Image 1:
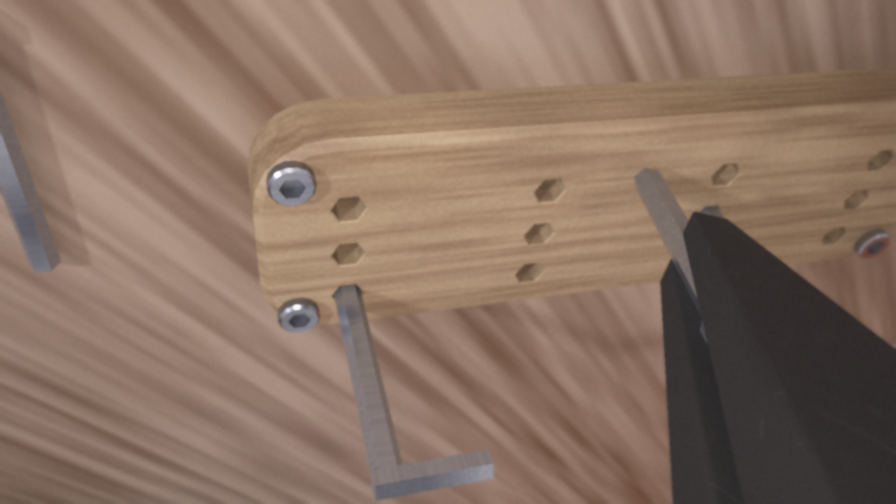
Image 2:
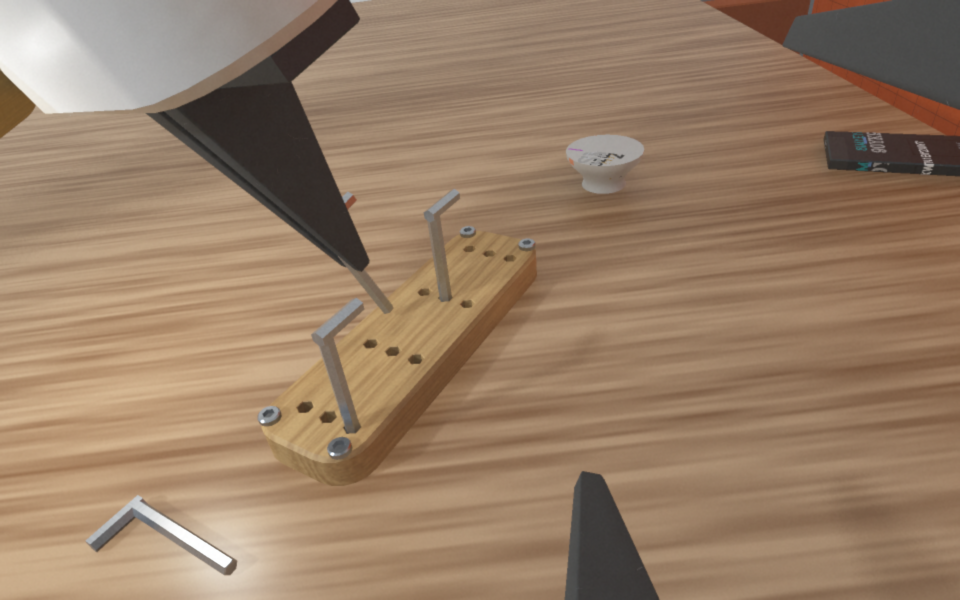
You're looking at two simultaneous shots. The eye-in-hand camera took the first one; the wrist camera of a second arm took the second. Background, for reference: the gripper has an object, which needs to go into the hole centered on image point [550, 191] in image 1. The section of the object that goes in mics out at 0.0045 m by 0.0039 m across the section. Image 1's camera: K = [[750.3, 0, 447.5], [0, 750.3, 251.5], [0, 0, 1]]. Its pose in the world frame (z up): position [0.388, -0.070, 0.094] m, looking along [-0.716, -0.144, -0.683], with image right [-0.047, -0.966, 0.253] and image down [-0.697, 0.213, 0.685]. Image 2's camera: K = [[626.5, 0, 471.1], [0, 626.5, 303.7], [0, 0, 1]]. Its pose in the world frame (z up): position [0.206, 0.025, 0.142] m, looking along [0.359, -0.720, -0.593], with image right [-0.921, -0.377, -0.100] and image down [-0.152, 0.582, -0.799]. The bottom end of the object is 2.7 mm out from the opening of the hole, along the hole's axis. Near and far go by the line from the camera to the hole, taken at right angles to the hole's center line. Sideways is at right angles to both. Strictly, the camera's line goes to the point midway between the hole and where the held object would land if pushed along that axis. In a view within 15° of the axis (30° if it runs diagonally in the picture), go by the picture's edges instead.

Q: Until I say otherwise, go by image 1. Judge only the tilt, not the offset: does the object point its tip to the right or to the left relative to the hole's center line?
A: right
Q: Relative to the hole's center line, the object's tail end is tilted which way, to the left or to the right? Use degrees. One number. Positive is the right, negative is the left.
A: -4
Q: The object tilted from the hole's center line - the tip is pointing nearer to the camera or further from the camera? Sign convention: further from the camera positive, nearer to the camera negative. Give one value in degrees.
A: +20
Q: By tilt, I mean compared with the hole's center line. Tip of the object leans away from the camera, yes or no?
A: Yes
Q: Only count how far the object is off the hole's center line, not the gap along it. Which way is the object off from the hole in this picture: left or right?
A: right
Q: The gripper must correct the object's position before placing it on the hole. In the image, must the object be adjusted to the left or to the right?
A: To the left
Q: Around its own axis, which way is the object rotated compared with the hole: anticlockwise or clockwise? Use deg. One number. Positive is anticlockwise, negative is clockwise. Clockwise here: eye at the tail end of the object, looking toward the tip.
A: -10
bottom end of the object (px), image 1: (647, 179)
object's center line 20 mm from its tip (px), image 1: (681, 241)
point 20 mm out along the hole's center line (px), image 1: (600, 282)
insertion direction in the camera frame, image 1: [-0.25, -0.68, 0.68]
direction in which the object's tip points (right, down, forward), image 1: [0.00, -0.50, 0.87]
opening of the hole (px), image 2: (371, 343)
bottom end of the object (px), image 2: (388, 309)
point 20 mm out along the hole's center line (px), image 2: (358, 294)
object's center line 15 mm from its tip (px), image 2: (365, 280)
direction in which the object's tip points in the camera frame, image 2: [0.43, 0.65, 0.62]
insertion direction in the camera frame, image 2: [0.10, 0.80, 0.59]
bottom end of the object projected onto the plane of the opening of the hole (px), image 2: (390, 316)
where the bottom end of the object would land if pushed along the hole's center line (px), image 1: (639, 168)
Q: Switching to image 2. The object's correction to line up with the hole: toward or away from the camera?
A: Toward
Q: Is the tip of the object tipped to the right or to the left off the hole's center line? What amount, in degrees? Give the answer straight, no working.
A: right, 21°
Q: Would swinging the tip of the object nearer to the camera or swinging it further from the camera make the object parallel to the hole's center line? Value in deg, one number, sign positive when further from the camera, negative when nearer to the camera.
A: -1
